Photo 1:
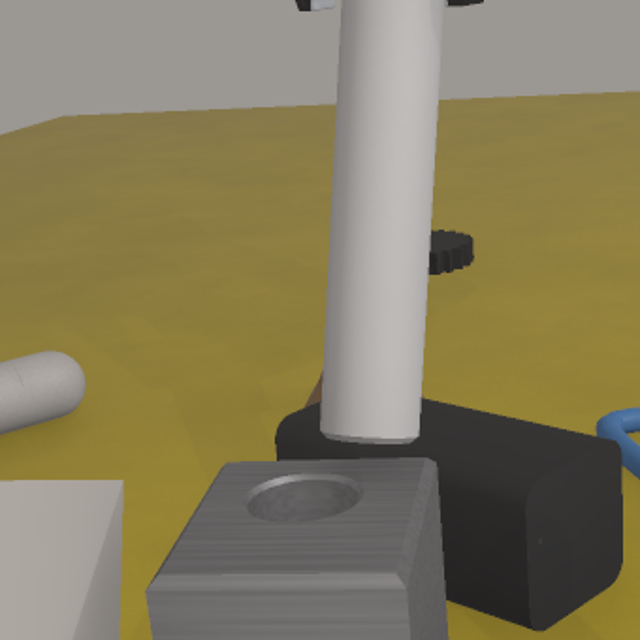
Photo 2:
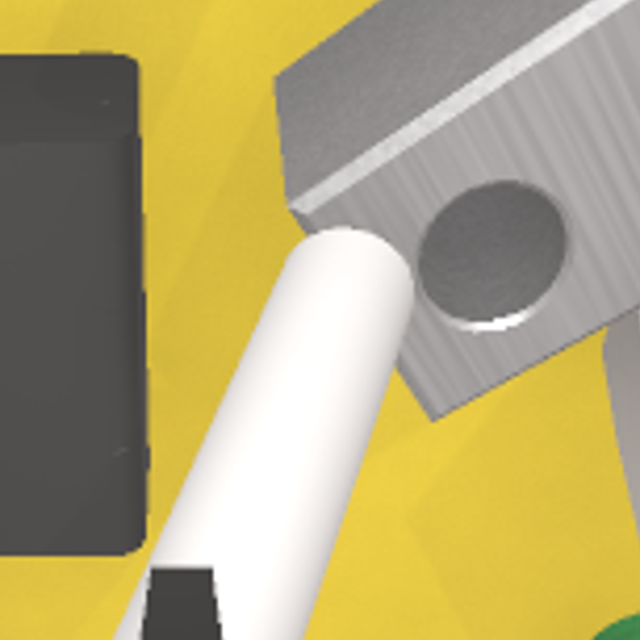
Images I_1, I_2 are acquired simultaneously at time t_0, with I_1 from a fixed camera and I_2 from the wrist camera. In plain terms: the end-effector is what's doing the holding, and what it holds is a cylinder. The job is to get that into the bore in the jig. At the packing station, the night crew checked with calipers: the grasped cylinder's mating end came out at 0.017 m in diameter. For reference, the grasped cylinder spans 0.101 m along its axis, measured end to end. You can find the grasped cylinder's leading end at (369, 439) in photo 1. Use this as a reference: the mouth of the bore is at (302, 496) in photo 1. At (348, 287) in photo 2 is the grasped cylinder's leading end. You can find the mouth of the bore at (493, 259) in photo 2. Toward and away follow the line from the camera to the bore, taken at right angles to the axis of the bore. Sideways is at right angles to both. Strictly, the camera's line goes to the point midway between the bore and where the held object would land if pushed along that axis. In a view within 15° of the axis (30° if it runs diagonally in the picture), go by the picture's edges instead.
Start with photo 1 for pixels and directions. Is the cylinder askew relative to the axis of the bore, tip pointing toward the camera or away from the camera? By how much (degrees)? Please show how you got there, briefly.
If it were straight, the cylinder would be seen about 69° from end-on
It's seen about 84° from end-on
Its tail end leans 84 - 69 = 15° away from the camera, so its tip points toward the camera
Final answer: Toward, 15°
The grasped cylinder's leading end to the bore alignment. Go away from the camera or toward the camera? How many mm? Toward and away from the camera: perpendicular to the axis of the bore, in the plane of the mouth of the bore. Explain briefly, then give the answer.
Photo 1: tip at (369, 439), bore at (302, 496)
Photo 2: tip at (348, 287), bore at (493, 259)
Let g be the gap along the axis, d the offset away from photo 1's camera, and s the offset to the right in photo 1
s ≈ 12.0 mm
In photo 1 it looks 8.6 mm out along the axis: 0.92 g + 0.39 d - 0.01 s = 8.6
In photo 2 it looks -17.2 mm across the axis (right is positive): -0.94 d - 0.35 s = -17.2
Solving: g = 3.6 mm, d = 13.8 mm
Final answer: Toward, 13.8 mm
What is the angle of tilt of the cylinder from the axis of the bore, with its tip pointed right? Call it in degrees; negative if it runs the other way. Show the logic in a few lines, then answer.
Tip at (369, 439)
50 mm back along its center line: (385, 143)
If it were straight, that would be at (344, 145)
The difference has a component of 44.5 px right
At about 6.13 px/mm, that's 44.5 / 6.13 = 7.3 mm
Its tail end leans asin(7.3 / 50) = 8° that way, so its tip points left
Final answer: -8
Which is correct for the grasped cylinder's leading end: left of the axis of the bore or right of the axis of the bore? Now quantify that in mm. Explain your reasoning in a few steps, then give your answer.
Tip at (369, 439), bore at (302, 496)
Gap along the axis ≈ 3.6 mm
Pushed straight in, it lands at (370, 458)
Its miss has a component of 71.4 px right
Scale that way ≈ 5.96 px/mm
Offset = 71.4 / 5.96 = 12.0 mm
Final answer: Right, 12.0 mm
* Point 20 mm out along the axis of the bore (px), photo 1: (290, 380)
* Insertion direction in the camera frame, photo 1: [0.08, 0.93, 0.36]
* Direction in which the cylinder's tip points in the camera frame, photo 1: [-0.05, 0.99, 0.11]
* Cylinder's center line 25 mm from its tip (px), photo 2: (301, 406)
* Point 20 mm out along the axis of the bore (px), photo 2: (520, 340)
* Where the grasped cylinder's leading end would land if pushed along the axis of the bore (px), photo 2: (346, 273)
